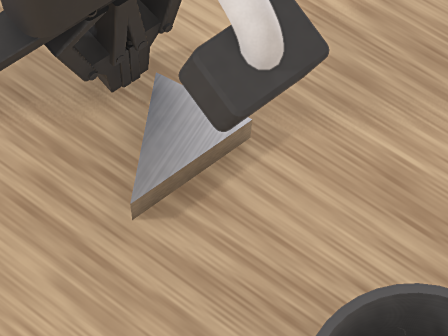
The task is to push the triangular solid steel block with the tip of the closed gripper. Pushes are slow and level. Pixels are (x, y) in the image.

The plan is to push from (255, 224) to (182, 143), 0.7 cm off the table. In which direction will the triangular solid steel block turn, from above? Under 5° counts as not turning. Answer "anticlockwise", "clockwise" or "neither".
neither
